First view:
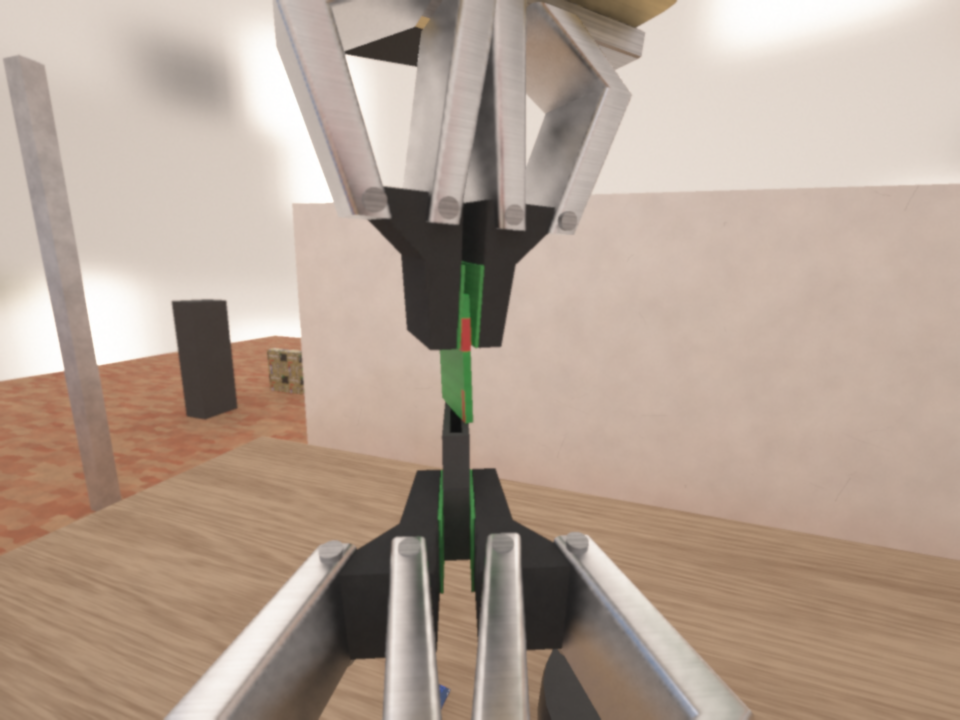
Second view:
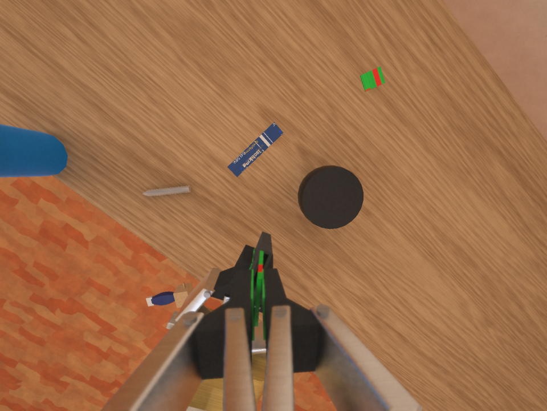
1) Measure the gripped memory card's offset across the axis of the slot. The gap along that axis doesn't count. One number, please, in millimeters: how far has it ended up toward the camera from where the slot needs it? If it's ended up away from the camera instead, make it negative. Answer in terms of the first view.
-2 mm
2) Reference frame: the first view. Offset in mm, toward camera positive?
-2 mm
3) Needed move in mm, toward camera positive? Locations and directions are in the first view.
2 mm
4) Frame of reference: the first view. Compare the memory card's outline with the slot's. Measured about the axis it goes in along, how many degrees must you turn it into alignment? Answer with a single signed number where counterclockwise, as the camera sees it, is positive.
-16 degrees
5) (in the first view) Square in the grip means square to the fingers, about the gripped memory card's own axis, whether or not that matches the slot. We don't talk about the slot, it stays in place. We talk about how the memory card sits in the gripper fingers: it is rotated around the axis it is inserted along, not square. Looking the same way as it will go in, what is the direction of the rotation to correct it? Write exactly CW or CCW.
CCW
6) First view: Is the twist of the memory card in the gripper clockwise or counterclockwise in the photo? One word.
clockwise
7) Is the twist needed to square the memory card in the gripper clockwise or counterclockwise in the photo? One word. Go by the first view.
counterclockwise
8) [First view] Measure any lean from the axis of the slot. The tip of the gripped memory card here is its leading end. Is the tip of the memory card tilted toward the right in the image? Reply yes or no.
yes
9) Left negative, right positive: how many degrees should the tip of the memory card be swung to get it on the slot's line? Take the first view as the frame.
-2°
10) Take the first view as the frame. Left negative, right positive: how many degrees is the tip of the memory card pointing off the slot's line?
2°
